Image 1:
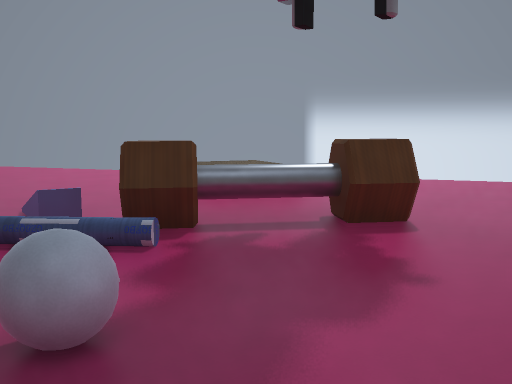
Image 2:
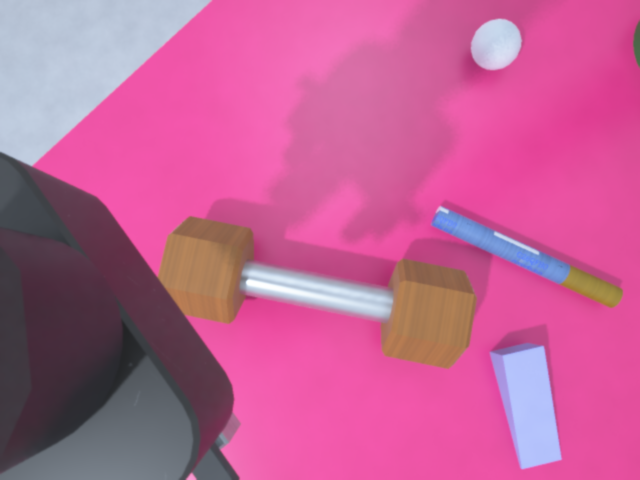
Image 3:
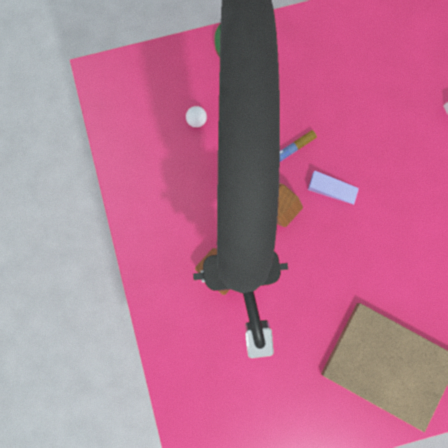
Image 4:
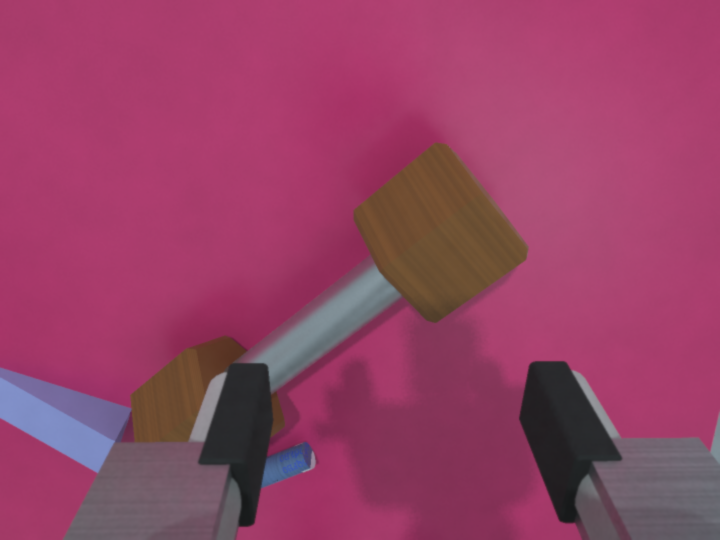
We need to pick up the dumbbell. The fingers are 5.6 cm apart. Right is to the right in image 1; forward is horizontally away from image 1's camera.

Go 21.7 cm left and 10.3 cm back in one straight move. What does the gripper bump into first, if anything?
Nothing
